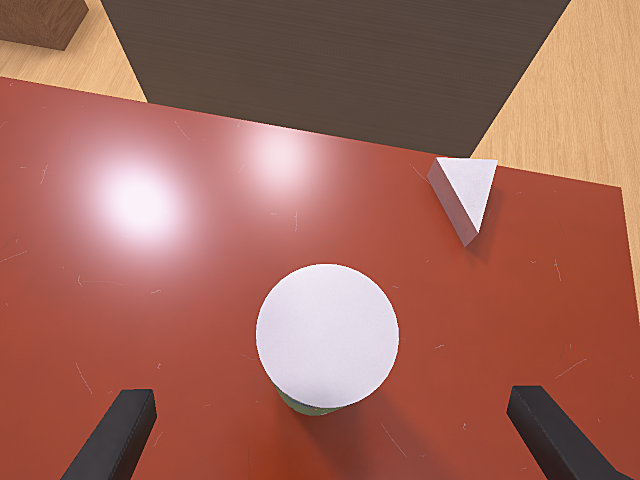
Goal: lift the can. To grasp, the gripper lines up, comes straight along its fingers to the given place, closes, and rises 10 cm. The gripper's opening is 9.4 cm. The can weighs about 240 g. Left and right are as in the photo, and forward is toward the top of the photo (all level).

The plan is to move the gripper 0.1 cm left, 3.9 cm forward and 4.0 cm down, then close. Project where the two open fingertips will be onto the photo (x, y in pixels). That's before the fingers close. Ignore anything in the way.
[201, 299] and [441, 300]

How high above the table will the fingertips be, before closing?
13.0 cm

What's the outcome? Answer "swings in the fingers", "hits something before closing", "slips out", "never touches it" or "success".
success

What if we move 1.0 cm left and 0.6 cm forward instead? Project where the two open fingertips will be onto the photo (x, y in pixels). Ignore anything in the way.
[121, 378] and [470, 375]

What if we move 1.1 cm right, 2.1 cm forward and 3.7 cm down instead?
[228, 347] and [482, 346]
